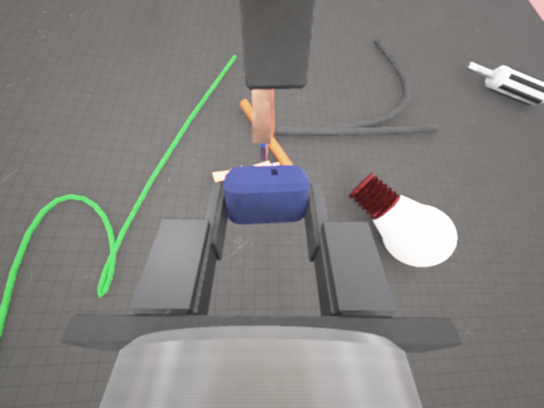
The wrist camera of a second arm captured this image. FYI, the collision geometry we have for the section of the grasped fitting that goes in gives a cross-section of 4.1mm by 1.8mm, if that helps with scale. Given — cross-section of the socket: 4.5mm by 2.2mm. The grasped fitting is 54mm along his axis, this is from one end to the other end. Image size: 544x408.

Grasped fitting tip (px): (264, 156)
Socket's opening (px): (274, 171)
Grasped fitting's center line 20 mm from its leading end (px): (263, 99)
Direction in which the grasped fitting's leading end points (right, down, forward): [-0.01, 0.57, 0.82]
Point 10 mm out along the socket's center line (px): (274, 145)
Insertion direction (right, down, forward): [-0.01, 0.78, 0.63]
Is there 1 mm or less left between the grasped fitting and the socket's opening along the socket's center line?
No
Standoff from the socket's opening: 6 mm
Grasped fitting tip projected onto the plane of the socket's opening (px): (264, 172)
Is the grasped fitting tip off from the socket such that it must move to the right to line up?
Yes
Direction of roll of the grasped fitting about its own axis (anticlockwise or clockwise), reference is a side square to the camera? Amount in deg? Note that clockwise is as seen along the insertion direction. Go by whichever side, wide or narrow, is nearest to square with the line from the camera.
Hard to tell from this view: probably between 34° clockwise and 6° anticlockwise. I'd look again from closer, or from another side.
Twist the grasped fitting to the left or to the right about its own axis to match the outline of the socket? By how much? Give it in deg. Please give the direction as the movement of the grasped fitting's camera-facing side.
Unclear from this view: probably between 11° left and 29° right. I'd look again from closer, or from another side.
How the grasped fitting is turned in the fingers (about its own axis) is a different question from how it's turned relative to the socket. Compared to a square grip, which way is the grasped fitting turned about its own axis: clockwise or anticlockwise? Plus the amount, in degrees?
Unclear from this view: somewhere between 29° clockwise and 10° anticlockwise. A closer look or another angle would help.
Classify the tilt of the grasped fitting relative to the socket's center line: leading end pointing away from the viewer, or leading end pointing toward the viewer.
Away
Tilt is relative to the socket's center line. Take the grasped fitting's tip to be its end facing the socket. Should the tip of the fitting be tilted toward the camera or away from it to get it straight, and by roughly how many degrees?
Toward the camera, 16°
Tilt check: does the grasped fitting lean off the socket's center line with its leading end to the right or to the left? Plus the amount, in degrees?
0°
